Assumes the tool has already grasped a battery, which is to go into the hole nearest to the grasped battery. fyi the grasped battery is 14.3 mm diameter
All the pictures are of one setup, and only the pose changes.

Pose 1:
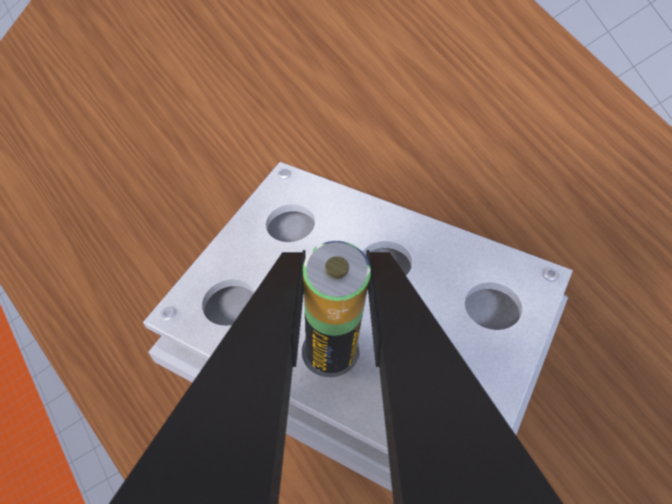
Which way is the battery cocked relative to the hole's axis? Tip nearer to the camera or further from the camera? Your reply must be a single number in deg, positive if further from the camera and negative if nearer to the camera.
9

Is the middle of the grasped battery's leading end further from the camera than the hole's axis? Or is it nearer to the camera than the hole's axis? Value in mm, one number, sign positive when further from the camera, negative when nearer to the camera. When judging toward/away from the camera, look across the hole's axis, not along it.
-1

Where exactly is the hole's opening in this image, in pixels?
[330, 350]

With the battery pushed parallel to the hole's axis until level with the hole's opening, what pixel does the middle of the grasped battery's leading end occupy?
[331, 352]

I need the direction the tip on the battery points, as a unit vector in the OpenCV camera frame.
[-0.03, 0.48, 0.88]

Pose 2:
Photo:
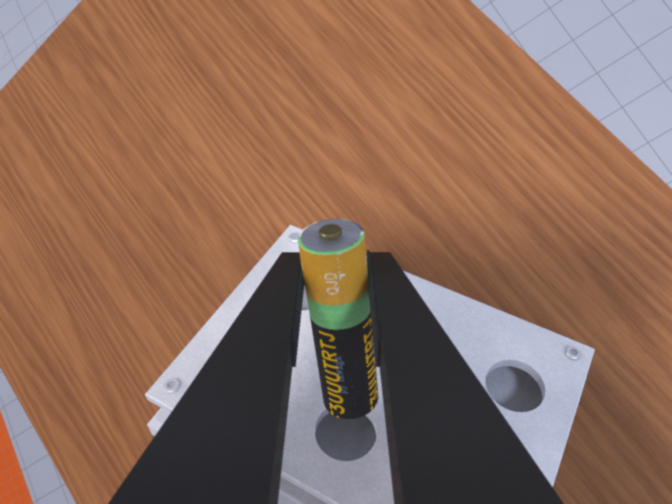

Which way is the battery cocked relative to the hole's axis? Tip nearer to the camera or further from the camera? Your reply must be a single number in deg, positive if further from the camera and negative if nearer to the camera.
-14

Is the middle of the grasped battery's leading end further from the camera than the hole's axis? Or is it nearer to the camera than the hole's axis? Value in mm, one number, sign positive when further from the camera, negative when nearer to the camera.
3

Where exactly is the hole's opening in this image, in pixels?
[345, 430]

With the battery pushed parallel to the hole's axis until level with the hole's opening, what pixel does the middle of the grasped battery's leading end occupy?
[350, 420]

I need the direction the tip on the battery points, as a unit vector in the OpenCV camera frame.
[0.10, 0.83, 0.54]

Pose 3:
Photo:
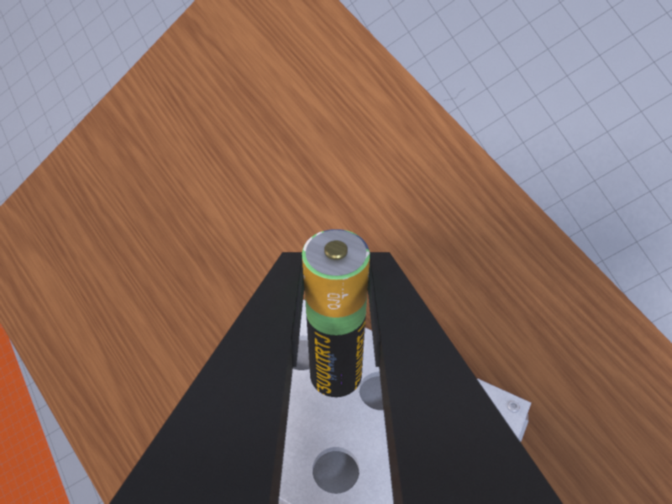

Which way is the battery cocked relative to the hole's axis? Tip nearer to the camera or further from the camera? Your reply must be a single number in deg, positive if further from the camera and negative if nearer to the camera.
0

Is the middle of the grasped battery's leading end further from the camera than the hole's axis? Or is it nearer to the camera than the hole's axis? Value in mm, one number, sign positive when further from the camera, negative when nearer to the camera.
0

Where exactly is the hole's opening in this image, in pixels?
[336, 469]

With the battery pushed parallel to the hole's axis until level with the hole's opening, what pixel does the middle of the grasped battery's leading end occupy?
[336, 469]

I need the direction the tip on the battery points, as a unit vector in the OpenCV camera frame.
[0.00, 0.67, 0.74]

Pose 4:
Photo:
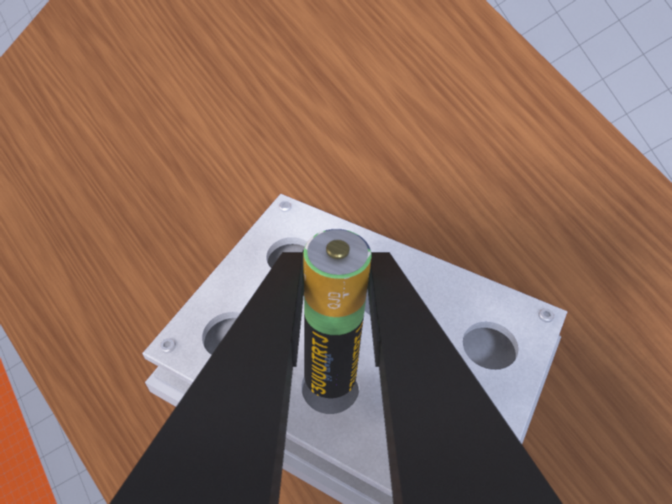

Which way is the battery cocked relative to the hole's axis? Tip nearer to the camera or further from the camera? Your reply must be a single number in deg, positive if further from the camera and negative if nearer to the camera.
-3

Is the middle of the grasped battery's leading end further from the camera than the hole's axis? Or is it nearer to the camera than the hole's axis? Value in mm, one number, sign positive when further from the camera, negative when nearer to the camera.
-2

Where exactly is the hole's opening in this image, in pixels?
[330, 386]

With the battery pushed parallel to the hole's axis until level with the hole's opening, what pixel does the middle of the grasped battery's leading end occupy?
[330, 394]

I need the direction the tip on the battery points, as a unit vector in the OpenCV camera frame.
[-0.04, 0.68, 0.73]

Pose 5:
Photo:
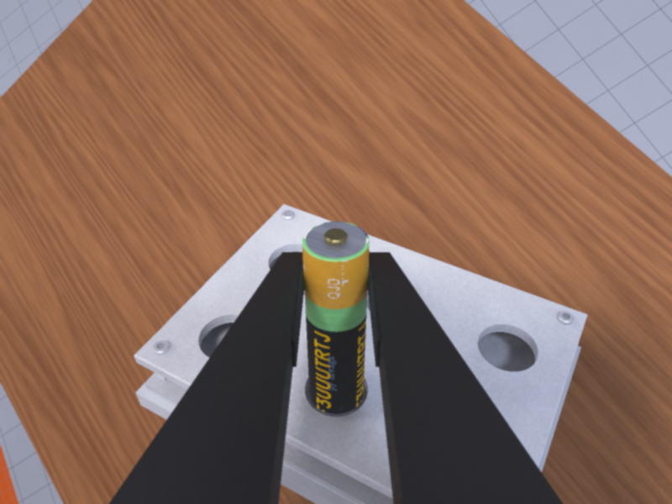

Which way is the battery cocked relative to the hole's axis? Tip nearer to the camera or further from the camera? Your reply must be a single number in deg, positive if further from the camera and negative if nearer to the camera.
-6

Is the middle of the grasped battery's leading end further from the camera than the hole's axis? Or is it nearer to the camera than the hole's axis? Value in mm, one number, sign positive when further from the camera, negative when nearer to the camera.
-2

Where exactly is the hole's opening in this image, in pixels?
[336, 388]

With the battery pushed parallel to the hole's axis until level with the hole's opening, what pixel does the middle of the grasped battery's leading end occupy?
[336, 395]

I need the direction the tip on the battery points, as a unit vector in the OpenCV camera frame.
[0.00, 0.79, 0.61]

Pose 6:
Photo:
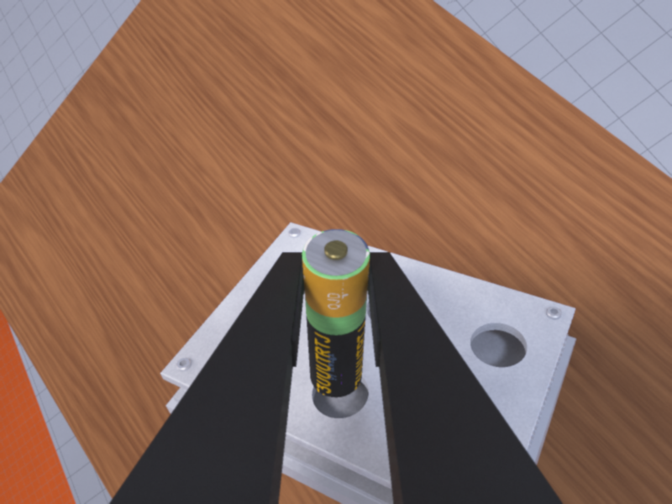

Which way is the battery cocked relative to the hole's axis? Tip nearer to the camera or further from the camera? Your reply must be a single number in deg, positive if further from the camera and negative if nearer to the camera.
5

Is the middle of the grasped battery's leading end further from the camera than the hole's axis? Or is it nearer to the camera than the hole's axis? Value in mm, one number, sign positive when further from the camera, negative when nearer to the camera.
-4

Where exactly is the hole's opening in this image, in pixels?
[340, 392]

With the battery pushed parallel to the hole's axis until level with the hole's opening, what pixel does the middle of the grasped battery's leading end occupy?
[341, 403]

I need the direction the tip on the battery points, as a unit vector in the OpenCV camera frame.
[0.00, 0.67, 0.74]

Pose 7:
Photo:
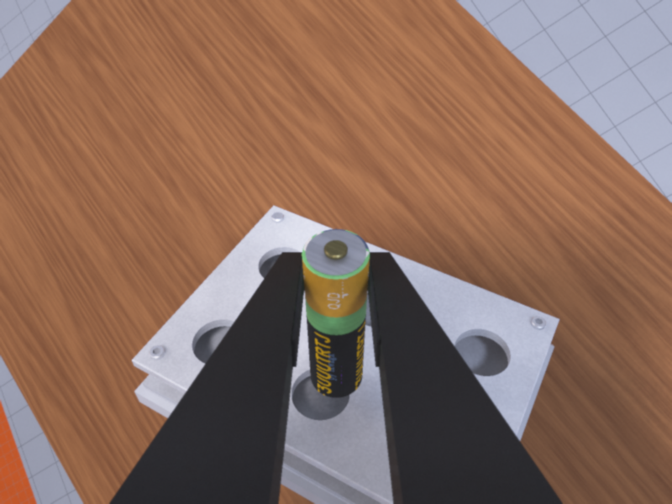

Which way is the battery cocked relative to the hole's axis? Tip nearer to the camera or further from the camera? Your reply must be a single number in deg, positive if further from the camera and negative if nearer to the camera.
0

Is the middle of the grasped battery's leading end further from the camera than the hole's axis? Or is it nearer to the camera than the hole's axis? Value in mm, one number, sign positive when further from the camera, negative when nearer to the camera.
-1

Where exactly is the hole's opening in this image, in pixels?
[320, 392]

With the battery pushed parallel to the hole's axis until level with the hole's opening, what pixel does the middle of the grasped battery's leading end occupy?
[336, 394]

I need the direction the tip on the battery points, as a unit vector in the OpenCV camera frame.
[0.00, 0.67, 0.74]

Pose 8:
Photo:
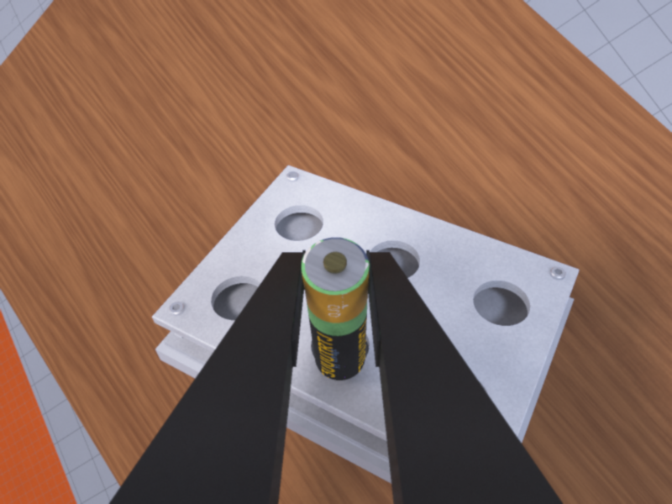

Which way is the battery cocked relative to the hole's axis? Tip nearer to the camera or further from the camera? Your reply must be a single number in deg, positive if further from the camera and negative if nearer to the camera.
8

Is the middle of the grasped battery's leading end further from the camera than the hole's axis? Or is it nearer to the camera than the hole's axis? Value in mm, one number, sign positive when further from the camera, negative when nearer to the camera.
-5

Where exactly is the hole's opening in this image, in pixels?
[340, 344]

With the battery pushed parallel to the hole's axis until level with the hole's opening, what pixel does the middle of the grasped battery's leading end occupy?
[340, 358]

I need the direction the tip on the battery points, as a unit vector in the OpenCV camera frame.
[0.03, 0.54, 0.84]
